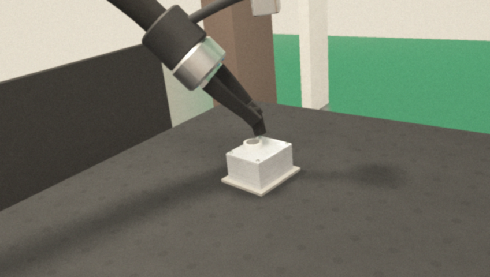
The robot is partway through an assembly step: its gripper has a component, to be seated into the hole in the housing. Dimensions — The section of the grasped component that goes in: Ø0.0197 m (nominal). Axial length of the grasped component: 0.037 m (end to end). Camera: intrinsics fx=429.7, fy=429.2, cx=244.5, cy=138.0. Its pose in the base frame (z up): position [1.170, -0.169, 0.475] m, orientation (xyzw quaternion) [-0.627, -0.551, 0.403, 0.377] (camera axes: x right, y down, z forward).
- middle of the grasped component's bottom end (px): (260, 133)
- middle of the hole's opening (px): (252, 141)
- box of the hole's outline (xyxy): [246, 139, 259, 144]
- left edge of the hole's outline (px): (246, 142)
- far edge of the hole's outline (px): (252, 139)
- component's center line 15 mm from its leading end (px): (257, 123)
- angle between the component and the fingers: 30°
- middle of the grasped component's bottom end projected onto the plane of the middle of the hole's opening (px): (260, 140)
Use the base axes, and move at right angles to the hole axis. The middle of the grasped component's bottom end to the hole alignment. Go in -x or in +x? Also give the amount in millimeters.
Unclear from this view: probably between 2.0 mm -x and 14.0 mm +x. I'd look again from closer, or from another side.
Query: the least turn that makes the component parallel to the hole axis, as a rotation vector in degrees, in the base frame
[-11, 2, 0]
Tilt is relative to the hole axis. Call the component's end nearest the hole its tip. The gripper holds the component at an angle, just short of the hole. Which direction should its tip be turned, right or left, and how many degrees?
Left, 11 degrees
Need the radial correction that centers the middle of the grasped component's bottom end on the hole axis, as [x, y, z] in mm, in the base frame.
[1.7, -12.2, 0.0]
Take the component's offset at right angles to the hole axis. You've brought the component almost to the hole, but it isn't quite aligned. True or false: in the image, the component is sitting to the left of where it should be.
False
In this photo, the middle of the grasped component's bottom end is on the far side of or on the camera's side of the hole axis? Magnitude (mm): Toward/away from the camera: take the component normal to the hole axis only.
Unclear from this view: probably between 4.0 mm to the camera's side and 11.0 mm to the far side. I'd look again from closer, or from another side.
